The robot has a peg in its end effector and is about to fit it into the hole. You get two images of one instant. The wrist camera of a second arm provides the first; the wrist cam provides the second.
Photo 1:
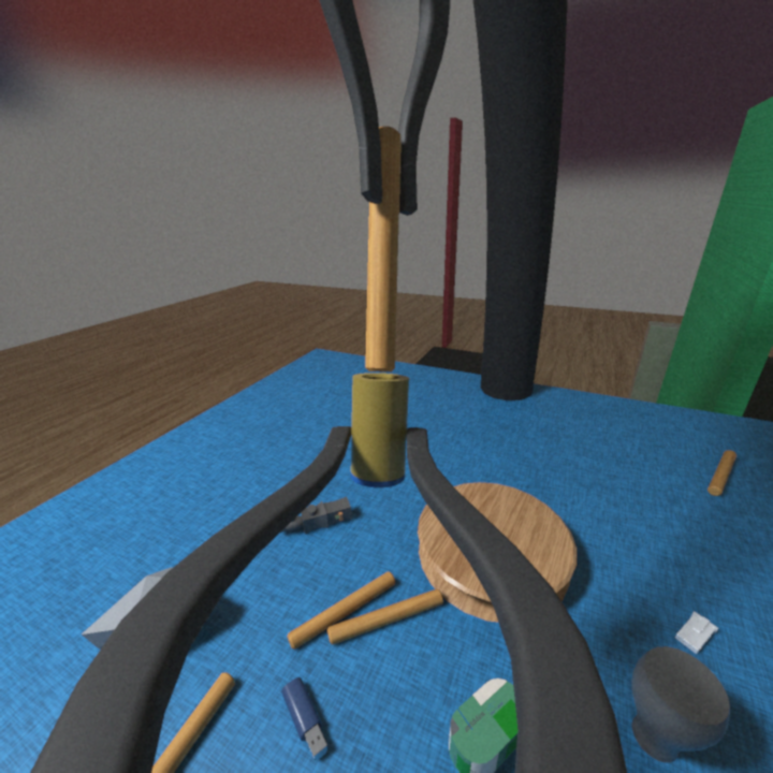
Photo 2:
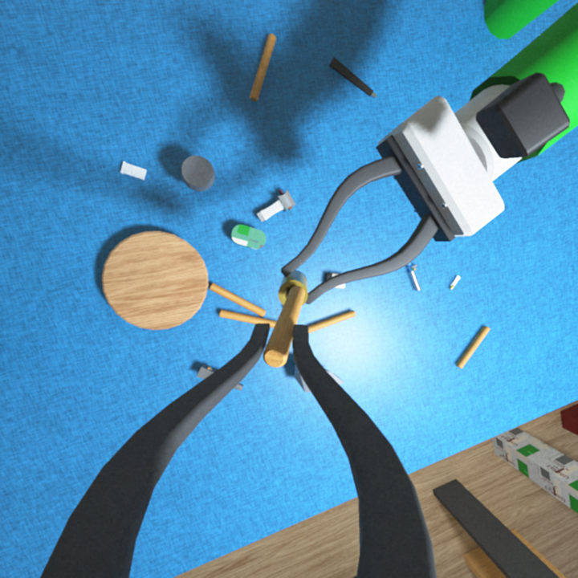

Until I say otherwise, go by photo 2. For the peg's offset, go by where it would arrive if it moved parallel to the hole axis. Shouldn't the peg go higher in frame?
No
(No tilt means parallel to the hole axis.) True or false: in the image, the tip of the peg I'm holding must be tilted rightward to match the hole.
False
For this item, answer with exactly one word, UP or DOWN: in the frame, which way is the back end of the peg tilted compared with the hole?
DOWN
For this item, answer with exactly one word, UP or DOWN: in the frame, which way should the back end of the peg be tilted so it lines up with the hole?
UP
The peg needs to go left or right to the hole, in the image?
Left
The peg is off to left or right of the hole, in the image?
Right
